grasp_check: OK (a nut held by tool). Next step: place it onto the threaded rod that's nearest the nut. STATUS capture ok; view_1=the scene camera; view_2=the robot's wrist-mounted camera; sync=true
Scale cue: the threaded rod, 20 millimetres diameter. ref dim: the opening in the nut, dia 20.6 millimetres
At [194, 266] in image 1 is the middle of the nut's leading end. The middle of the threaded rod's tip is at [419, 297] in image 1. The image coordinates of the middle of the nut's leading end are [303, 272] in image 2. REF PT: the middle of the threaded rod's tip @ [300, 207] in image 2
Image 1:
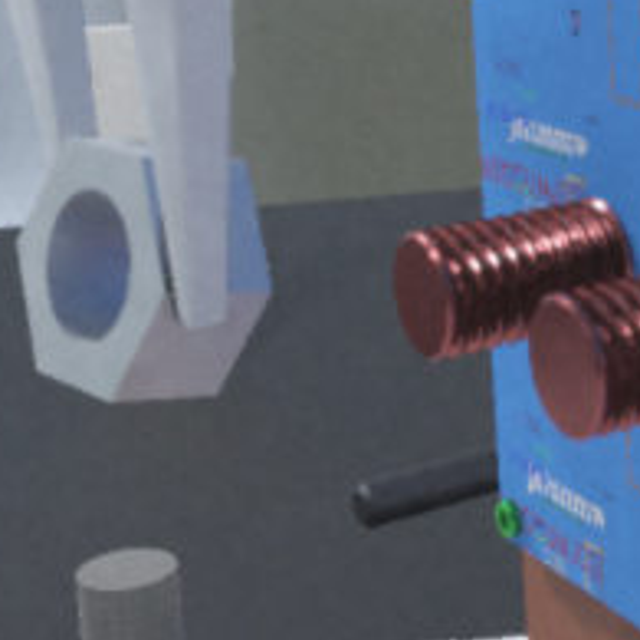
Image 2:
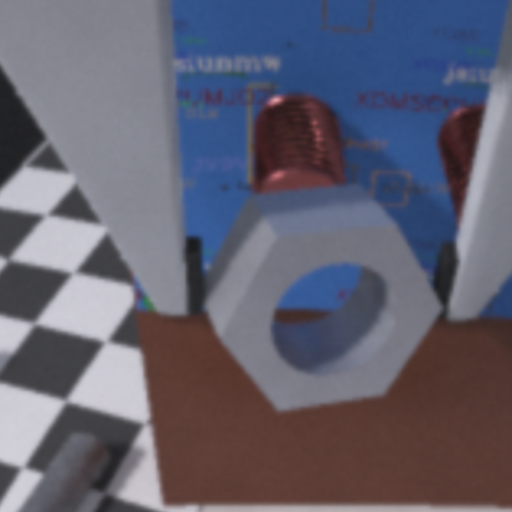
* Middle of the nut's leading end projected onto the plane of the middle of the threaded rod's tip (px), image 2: [298, 164]
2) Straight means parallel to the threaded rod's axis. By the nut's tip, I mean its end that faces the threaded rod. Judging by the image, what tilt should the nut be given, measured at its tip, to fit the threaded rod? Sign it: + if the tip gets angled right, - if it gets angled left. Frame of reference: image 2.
15°
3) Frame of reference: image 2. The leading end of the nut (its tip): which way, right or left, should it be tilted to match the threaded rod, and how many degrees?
Right, 15°
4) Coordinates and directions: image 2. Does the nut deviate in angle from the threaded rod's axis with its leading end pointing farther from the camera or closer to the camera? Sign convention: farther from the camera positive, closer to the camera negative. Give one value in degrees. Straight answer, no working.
+12
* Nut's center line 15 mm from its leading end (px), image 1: [100, 266]
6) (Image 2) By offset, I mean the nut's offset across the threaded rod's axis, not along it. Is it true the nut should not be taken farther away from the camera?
No
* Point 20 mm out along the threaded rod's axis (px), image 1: [293, 323]
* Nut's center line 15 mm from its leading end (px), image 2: [330, 314]
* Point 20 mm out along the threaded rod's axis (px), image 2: [303, 268]
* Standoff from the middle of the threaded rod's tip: 33.7 mm
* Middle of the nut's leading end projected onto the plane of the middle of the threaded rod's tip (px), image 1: [412, 225]
